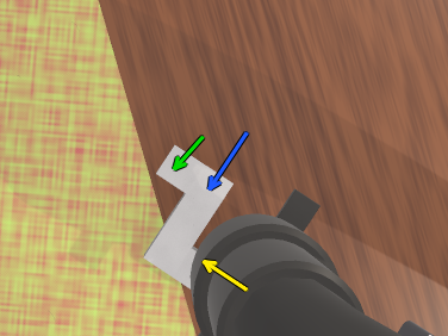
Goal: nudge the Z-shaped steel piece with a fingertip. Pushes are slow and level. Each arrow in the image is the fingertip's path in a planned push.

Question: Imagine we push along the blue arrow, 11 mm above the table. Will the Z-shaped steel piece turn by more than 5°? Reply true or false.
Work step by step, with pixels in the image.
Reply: The push goes from (246, 133) to (210, 188).
In the image, it goes mostly down.
The center of mass is at (188, 219).
The push's line passes through the center of mass.
Pushing down, through the center of mass, slides it with almost no turn.
Answer: false
